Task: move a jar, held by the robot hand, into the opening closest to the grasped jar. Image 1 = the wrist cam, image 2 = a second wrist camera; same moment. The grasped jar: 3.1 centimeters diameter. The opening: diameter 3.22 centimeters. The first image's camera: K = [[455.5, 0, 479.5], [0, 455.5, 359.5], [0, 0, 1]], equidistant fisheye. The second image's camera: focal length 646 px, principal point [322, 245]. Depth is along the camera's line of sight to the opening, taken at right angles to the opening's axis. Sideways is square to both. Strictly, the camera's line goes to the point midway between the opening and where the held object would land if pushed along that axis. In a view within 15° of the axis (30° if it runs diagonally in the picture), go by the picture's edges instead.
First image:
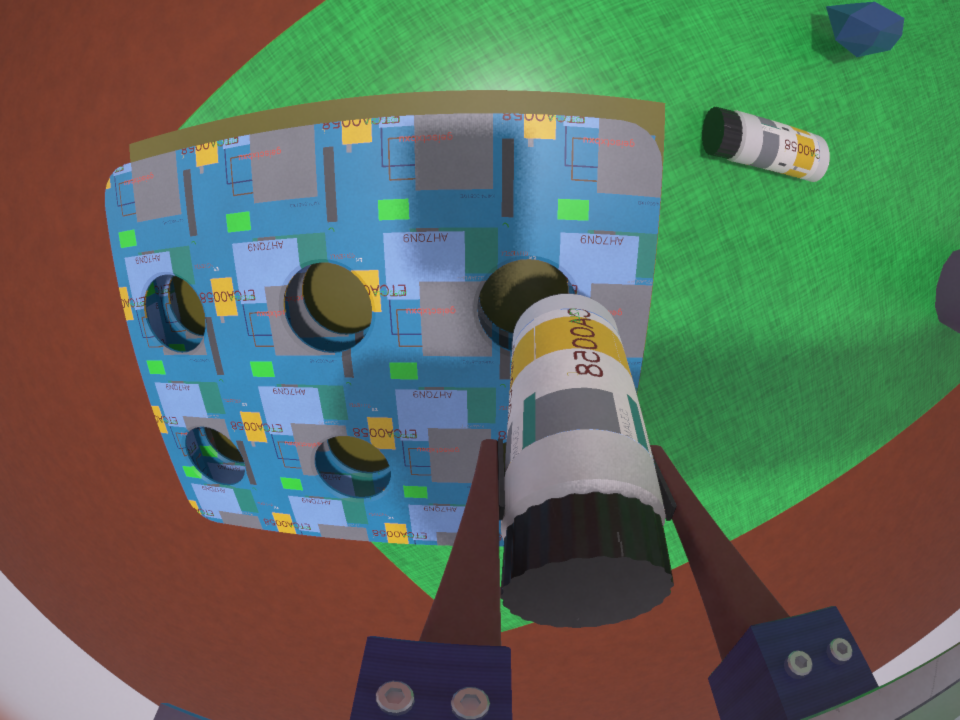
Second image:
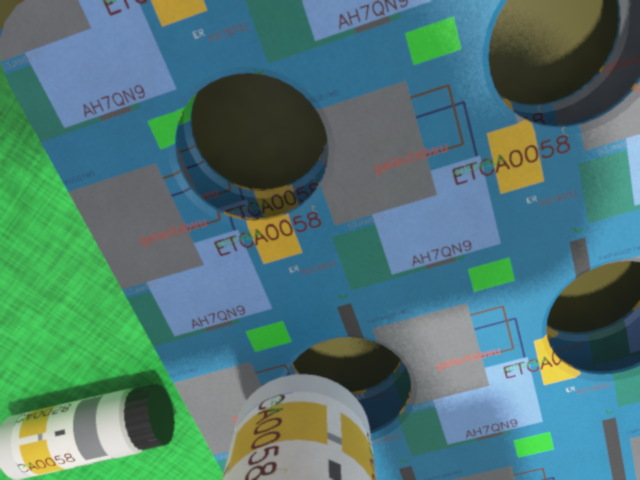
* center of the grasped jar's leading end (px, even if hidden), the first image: [565, 337]
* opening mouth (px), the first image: [527, 309]
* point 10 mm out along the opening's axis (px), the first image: [530, 319]
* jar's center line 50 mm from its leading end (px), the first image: [578, 467]
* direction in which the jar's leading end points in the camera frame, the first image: [0.09, -0.58, 0.81]
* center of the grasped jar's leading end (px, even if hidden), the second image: [302, 431]
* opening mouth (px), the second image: [347, 392]
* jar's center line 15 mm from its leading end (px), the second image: [300, 469]
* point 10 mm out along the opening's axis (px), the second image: [349, 419]
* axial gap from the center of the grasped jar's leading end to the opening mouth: 1.43 cm
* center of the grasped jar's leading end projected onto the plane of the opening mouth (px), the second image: [304, 391]
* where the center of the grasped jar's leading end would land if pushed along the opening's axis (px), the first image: [558, 321]
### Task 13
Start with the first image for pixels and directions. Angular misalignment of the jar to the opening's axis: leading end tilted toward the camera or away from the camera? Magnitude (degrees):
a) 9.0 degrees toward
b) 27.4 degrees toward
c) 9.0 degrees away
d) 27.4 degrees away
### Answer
a
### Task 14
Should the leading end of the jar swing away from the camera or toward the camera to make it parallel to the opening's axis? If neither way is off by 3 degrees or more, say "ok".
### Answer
away
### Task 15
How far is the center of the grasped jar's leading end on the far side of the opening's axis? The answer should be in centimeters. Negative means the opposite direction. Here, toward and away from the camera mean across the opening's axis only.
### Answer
0.71
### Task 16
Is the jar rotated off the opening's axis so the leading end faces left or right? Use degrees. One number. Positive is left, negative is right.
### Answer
-7.5
